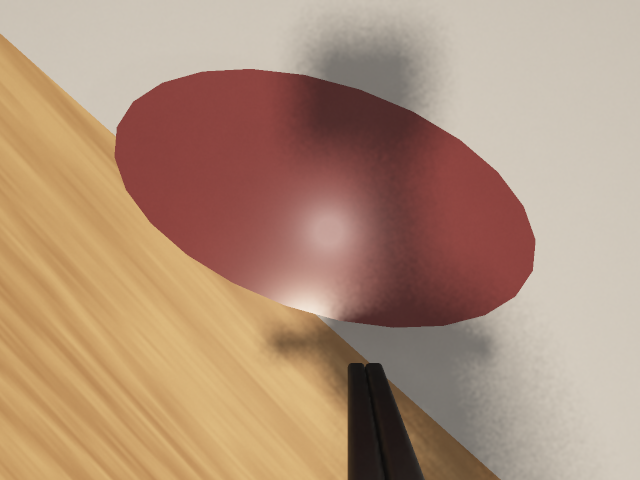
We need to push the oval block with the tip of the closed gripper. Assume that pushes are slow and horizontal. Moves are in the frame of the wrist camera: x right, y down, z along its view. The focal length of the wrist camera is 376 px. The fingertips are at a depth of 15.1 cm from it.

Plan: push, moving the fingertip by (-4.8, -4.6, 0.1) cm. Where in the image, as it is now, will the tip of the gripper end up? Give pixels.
(245, 261)

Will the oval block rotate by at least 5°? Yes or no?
Yes
